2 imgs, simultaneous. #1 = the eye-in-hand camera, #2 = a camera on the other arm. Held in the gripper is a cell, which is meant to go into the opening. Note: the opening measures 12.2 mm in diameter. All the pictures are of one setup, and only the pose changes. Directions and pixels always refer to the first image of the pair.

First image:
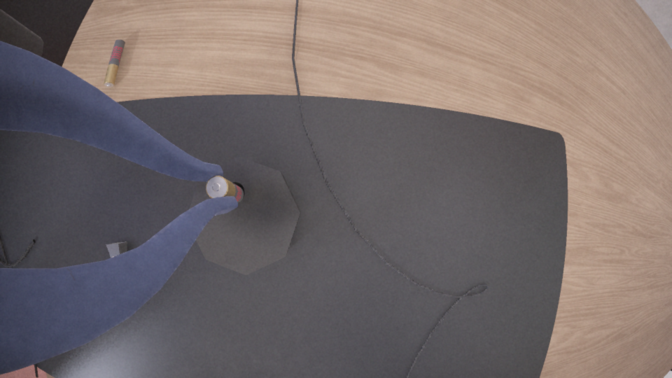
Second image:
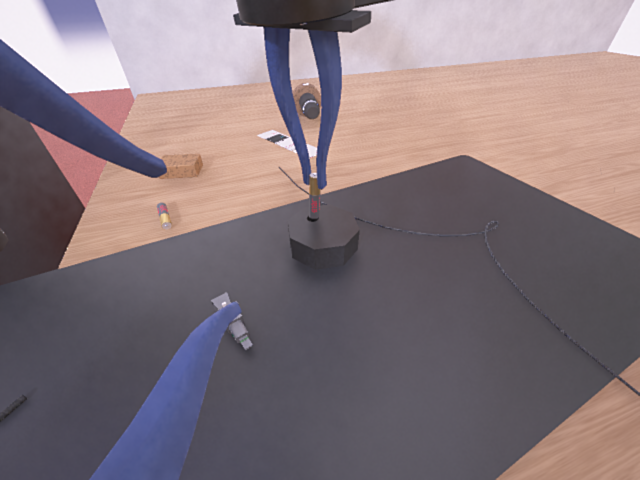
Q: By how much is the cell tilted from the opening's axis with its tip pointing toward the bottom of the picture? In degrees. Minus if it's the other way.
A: 2
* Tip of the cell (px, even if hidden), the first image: (235, 194)
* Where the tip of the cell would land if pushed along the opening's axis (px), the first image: (236, 194)
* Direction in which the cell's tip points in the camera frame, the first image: [-0.17, 0.09, 0.98]

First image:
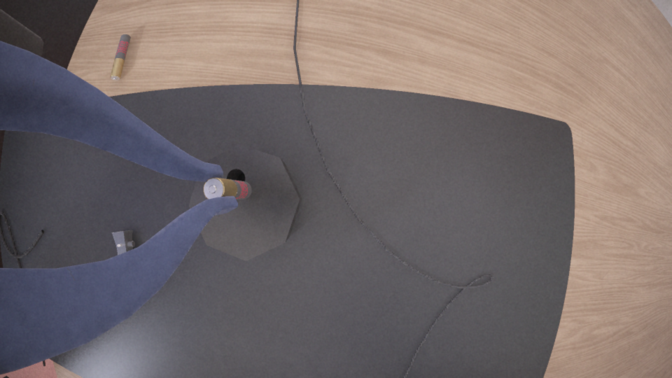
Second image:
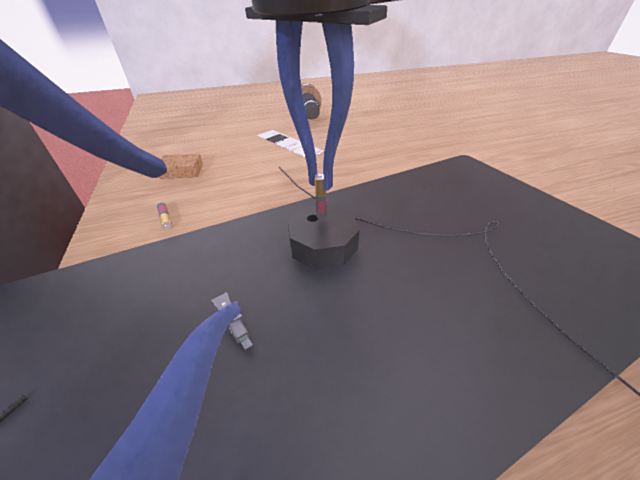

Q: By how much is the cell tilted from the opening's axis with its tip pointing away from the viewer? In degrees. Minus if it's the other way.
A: -2
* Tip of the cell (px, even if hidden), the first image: (243, 190)
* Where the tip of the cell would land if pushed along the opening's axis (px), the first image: (245, 190)
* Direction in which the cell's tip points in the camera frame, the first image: [-0.02, 0.01, 1.00]

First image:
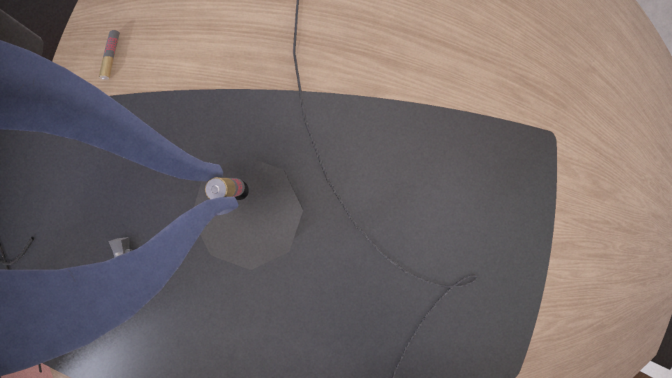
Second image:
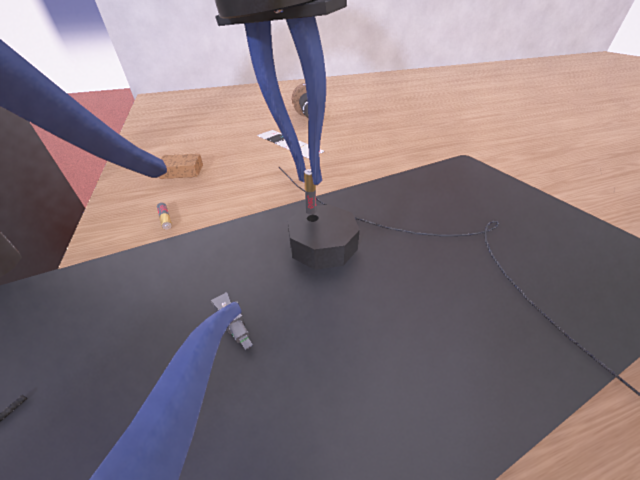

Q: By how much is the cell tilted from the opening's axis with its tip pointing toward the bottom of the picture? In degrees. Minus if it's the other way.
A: 0
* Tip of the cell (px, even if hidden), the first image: (236, 187)
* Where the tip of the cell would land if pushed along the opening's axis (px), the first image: (238, 186)
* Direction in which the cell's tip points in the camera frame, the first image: [-0.15, -0.03, 0.99]

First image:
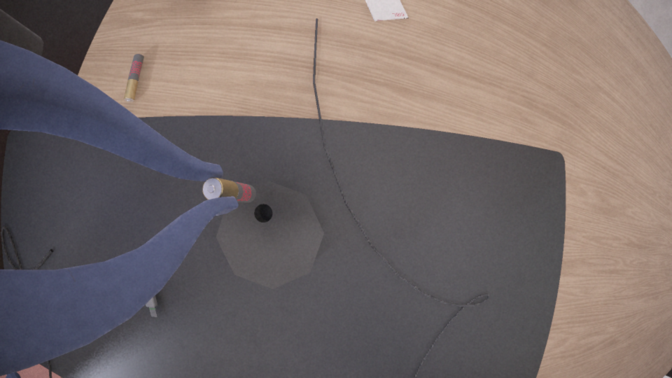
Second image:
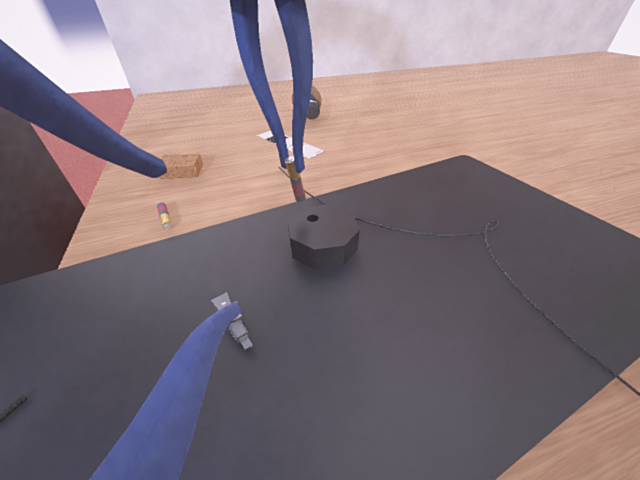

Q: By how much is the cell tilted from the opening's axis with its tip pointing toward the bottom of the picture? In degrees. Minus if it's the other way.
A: 0
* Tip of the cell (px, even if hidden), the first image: (247, 193)
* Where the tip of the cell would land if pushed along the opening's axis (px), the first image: (253, 194)
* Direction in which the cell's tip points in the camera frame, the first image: [0.06, 0.06, 1.00]
